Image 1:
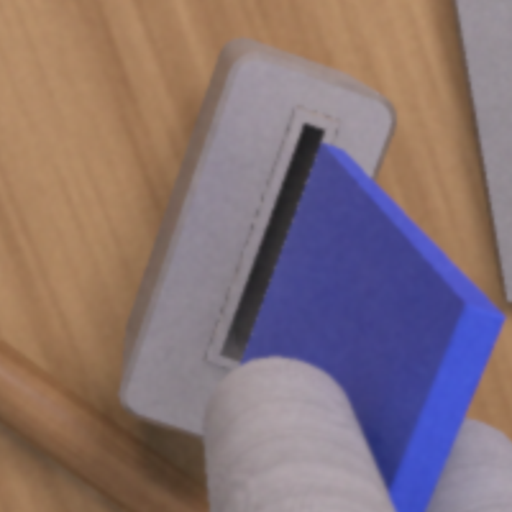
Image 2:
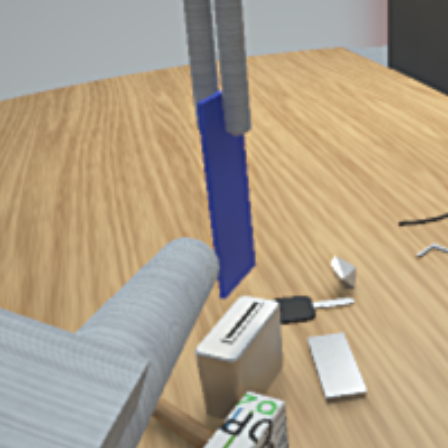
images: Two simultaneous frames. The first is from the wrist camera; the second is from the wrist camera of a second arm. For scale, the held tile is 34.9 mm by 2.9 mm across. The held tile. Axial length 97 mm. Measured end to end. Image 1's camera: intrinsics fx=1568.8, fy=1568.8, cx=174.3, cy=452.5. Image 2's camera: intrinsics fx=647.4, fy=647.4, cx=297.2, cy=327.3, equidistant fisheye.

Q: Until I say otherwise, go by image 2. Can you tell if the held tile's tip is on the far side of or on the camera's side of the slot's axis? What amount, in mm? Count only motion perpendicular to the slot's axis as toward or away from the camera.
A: 0 mm

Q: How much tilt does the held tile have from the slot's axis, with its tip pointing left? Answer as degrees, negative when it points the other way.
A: 0

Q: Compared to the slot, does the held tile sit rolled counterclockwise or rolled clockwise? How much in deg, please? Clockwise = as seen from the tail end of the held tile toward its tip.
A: 0°

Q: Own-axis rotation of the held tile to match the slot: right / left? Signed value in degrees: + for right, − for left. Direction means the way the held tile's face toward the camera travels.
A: 0
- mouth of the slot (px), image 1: [271, 244]
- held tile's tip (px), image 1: [284, 275]
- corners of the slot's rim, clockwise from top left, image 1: [304, 122], [326, 129], [240, 362], [219, 355]
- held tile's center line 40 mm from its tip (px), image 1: [313, 349]
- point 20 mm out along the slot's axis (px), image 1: [281, 271]
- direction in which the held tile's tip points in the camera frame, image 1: [-0.01, -0.30, 0.95]
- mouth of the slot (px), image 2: [242, 319]
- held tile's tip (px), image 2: [238, 281]
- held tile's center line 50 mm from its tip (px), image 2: [229, 190]
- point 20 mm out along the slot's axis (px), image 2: [239, 286]
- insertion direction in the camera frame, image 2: [0.05, 0.82, 0.58]
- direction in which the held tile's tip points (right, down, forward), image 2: [0.05, 0.82, 0.58]
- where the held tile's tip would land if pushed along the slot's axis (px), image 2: [243, 319]
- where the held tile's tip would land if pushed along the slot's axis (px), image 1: [272, 244]
